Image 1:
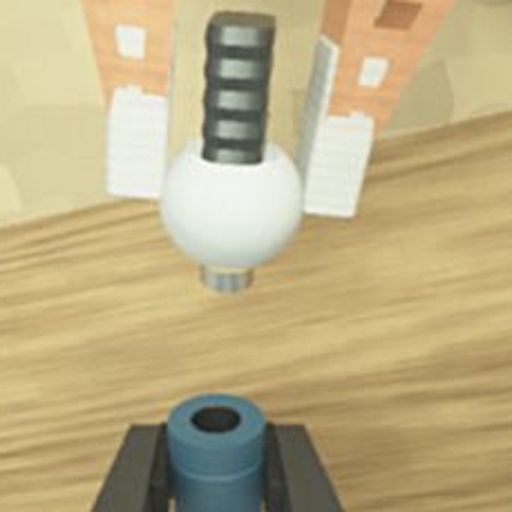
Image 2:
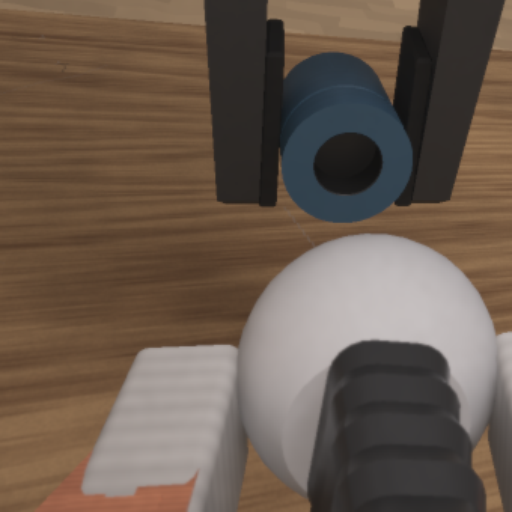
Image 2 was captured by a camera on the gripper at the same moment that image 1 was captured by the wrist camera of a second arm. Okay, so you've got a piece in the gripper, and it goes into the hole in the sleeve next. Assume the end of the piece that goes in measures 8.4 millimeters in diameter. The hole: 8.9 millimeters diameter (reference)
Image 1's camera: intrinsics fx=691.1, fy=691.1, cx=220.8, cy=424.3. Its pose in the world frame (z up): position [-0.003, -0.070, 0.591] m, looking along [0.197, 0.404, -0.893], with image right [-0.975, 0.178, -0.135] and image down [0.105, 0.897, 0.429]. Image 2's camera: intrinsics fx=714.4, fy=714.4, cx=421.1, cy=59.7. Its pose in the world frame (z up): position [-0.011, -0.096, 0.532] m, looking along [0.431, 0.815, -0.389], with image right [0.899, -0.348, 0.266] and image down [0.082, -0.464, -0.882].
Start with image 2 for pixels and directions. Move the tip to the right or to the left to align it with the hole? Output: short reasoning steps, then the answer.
Tip at (358, 281), hole at (348, 164)
Gap along the axis ≈ 26.1 mm
Pushed straight in, it lands at (332, 166)
Its miss has a component of 15.5 px to the left
Scale that way ≈ 7.64 px/mm
Offset = 15.5 / 7.64 = 2.0 mm
Answer: right

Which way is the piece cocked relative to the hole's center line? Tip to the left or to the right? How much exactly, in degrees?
right, 3°

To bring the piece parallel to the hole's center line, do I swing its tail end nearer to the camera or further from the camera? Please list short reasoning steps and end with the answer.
If it were straight, the piece would be seen about 35° from end-on
It's seen about 31° from end-on
Its tail end leans 35 - 31 = 4° nearer to the camera, so its tip points further from the camera
Answer: further

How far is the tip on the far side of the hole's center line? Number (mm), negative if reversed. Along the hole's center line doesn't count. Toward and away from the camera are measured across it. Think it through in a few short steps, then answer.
Image 2: tip at (358, 281), hole at (348, 164)
Image 1: tip at (226, 281), hole at (216, 419)
Let g be the gap along the axis, d the offset away from image 2's camera, and s the offset to the right in image 2
s ≈ -2.0 mm
In image 2 it looks 11.2 mm out along the axis: 0.44 g + 0.9 d + 0.02 s = 11.2
In image 1 it looks 21.7 mm out along the axis: 0.83 g + 0.54 d - 0.15 s = 21.7
Solving: g = 25.9 mm, d = -0.2 mm
Answer: -0.2
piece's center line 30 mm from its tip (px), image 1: (239, 70)
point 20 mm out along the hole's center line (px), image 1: (213, 317)
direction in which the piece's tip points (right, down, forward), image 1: [-0.05, 0.79, 0.61]
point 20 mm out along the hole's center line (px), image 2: (370, 245)
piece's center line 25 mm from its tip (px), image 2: (385, 489)
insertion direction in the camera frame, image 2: [-0.21, -0.30, 0.93]
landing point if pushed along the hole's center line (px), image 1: (227, 418)

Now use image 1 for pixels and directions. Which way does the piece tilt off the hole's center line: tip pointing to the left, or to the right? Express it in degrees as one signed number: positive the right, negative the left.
-4

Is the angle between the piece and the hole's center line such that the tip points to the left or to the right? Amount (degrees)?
left, 4°
